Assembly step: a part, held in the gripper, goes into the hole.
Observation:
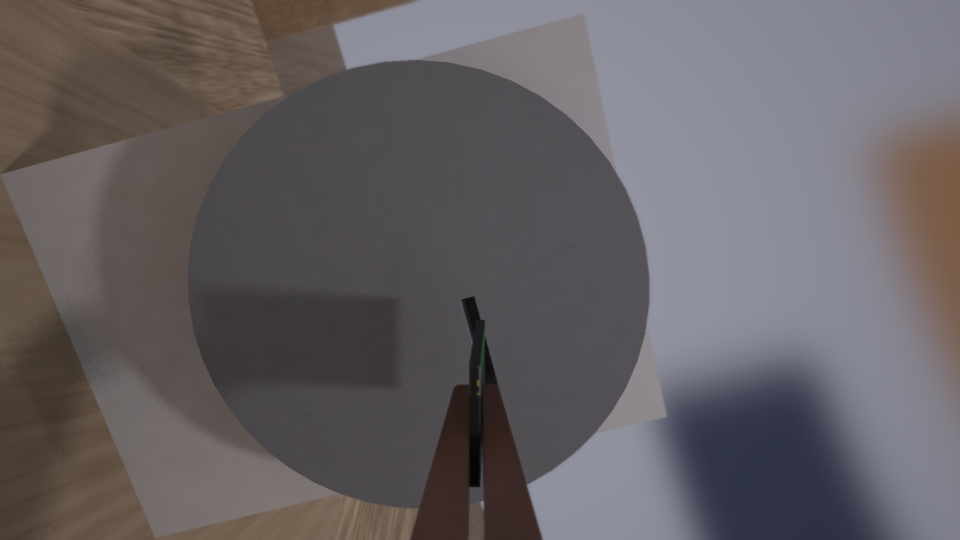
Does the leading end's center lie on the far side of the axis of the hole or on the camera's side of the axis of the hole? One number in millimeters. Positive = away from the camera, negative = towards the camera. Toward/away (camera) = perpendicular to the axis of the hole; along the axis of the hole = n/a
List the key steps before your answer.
Leading end at [480, 368], hole at [479, 343]
Gap along the axis ≈ 15.6 mm
Pushed straight in, it lands at [480, 347]
Its miss has a component of 3.7 px away from the camera
Scale that way ≈ 3.61 px/mm
Offset = 3.7 / 3.61 = 1.0 mm
So: +1.0

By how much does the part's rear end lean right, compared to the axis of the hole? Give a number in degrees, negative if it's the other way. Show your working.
Leading end at [480, 368]
30 mm back along its center line: [475, 423]
If it were straight, that would be at [481, 426]
The difference has a component of 6.7 px left
At about 5.33 px/mm, that's 6.7 / 5.33 = 1.3 mm
Its rear end leans asin(1.3 / 30) = 2° that way, so its leading end points right
So: -2

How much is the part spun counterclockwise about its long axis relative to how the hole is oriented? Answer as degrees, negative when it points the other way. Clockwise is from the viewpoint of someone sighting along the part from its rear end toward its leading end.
-15
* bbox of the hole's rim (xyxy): [460, 296, 497, 388]
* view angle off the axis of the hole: 19°
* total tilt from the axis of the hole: 3°
